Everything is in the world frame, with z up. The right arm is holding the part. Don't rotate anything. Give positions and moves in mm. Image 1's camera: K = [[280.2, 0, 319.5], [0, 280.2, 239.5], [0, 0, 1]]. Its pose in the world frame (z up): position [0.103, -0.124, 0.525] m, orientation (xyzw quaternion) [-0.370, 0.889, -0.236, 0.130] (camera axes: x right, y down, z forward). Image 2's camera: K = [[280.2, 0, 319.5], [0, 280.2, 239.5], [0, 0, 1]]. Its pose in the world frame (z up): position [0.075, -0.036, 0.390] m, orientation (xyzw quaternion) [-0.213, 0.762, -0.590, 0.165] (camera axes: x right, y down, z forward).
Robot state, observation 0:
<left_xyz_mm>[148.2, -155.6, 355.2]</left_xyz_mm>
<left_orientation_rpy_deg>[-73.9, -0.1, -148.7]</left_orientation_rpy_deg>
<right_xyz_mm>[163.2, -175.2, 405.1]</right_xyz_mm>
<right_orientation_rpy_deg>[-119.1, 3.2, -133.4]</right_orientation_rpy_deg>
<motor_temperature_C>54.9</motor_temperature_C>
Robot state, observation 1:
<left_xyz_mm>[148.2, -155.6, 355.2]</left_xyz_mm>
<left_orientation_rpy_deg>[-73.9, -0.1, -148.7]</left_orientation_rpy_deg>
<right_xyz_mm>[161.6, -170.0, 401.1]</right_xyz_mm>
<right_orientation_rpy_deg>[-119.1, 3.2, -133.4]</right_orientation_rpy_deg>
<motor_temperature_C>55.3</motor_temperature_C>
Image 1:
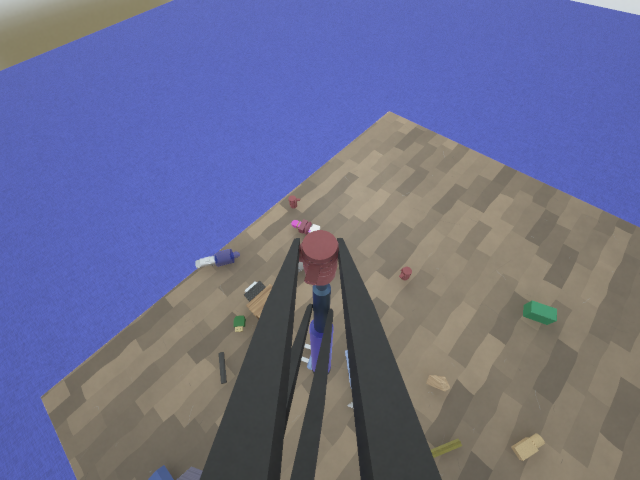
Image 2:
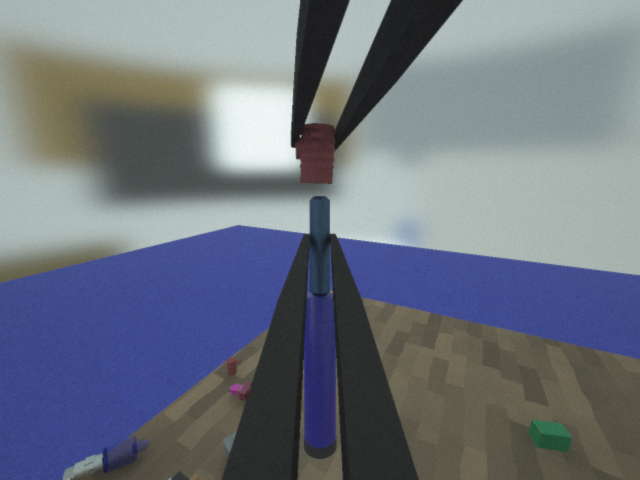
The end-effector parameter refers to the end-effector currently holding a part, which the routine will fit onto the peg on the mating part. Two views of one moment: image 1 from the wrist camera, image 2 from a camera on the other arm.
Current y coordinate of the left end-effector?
-155.6 mm
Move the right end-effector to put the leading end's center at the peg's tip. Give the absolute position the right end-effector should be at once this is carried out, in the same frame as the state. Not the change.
[157.1, -166.2, 394.6]
